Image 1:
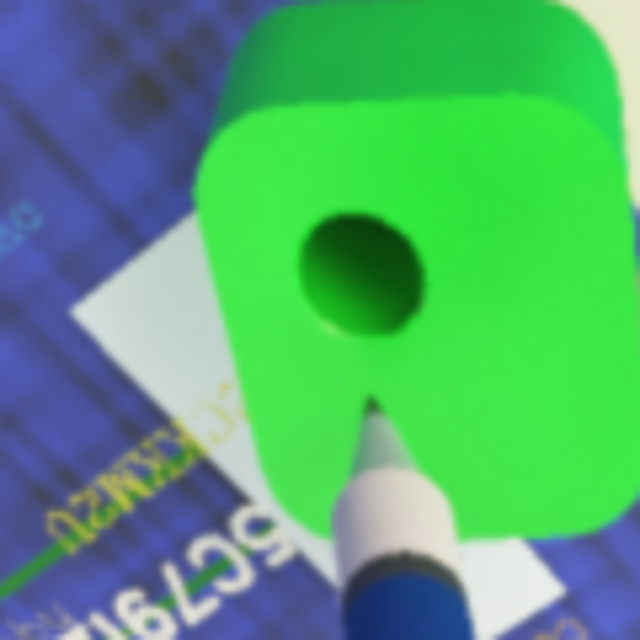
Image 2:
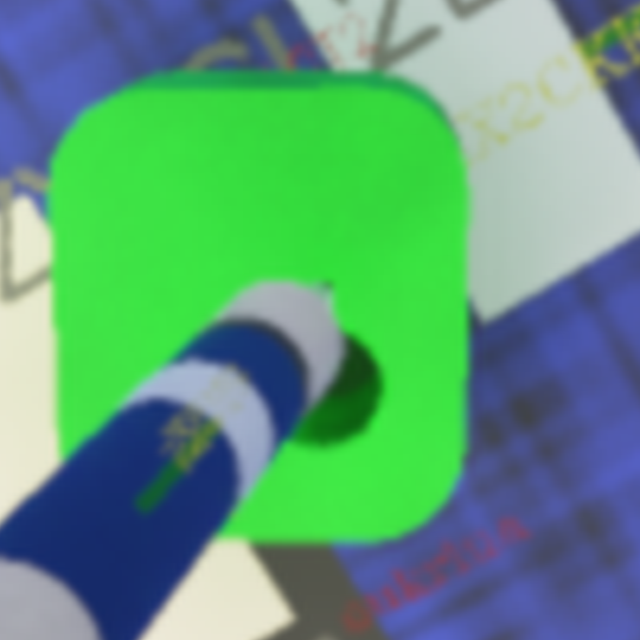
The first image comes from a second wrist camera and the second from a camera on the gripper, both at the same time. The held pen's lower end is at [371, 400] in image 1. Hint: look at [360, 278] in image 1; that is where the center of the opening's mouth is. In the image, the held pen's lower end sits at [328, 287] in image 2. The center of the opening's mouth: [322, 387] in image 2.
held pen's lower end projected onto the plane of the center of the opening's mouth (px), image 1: [373, 383]
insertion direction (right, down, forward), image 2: [0.10, -0.28, 0.96]
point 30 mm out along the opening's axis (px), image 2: [308, 466]
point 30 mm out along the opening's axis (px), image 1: [336, 451]
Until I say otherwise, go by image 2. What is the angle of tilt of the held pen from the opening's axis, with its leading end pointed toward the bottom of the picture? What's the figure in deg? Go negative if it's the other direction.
-2
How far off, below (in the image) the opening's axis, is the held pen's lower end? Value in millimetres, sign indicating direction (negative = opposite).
-9.6
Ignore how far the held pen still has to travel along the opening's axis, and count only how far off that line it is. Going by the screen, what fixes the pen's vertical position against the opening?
Bring it lower
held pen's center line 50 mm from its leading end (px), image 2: [202, 431]
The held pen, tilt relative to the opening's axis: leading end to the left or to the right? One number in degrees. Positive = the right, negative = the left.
8
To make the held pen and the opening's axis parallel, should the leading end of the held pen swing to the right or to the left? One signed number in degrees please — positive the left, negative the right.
8
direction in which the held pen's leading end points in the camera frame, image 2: [0.23, -0.31, 0.92]
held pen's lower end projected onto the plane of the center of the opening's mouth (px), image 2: [329, 281]
